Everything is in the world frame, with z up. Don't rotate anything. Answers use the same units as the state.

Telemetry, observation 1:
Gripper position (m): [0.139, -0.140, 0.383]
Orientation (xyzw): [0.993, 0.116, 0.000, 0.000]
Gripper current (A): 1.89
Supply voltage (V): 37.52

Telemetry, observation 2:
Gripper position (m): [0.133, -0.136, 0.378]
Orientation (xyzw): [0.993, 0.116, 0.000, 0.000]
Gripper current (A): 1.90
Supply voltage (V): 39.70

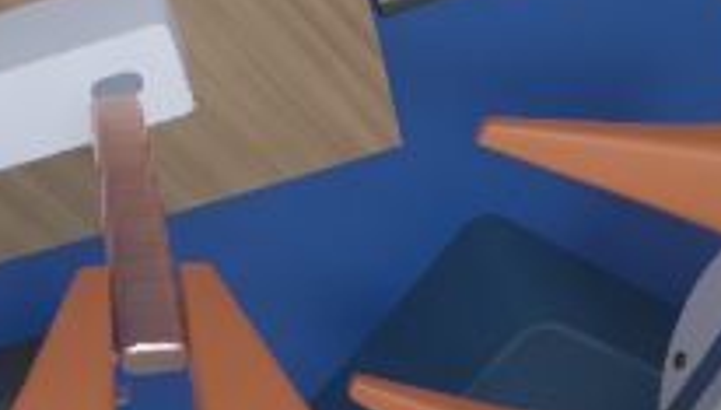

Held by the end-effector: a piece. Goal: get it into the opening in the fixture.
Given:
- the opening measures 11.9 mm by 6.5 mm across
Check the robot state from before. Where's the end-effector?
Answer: [0.133, -0.136, 0.378]

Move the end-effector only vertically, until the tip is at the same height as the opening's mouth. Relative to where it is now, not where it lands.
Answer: [0.000, 0.000, -0.007]
